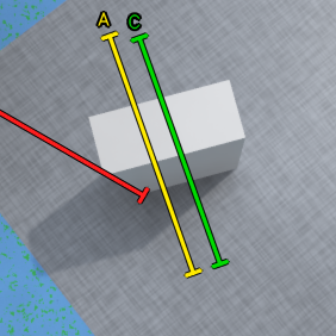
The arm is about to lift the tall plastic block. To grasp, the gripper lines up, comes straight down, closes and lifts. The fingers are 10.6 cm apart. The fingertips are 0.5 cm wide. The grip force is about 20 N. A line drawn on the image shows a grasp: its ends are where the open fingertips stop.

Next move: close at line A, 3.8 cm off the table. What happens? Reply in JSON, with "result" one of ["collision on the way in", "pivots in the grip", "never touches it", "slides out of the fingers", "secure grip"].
{"result": "secure grip"}
